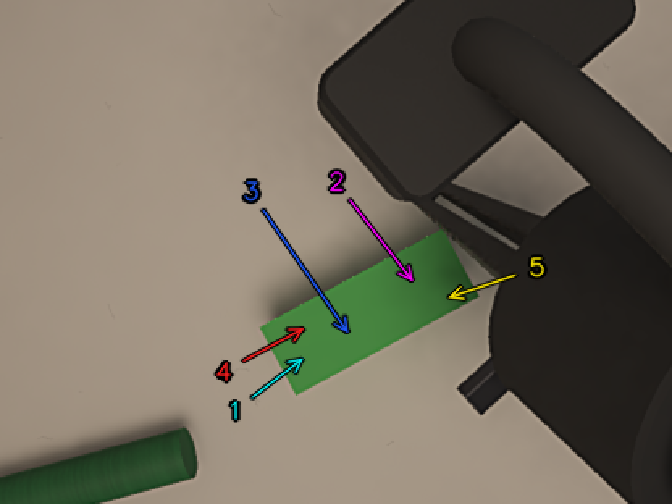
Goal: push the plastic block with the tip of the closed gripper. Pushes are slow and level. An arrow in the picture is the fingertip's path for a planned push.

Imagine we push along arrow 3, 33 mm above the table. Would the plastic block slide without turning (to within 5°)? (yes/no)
no
